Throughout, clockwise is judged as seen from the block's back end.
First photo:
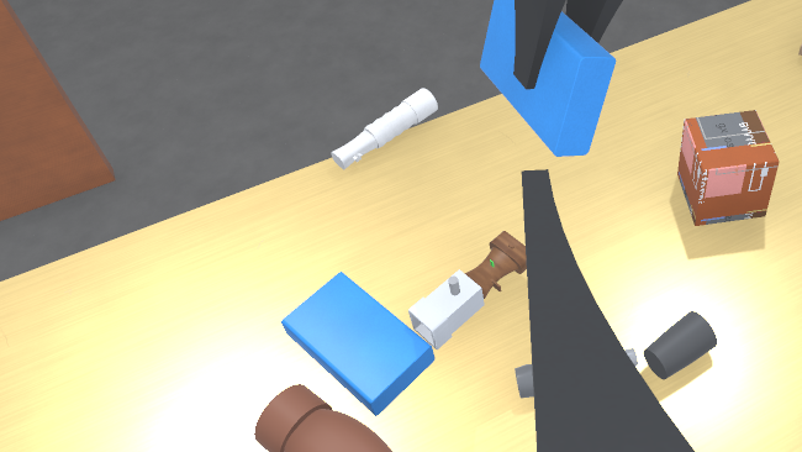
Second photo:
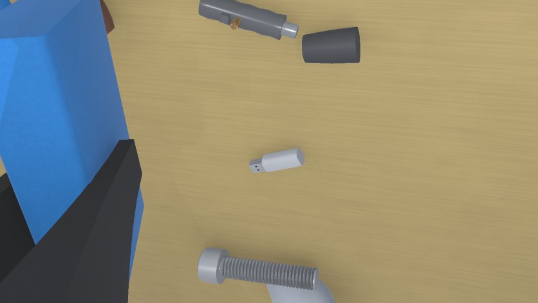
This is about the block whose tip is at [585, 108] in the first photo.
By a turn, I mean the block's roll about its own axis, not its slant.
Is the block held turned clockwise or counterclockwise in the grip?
Counterclockwise
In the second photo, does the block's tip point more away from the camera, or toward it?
Away
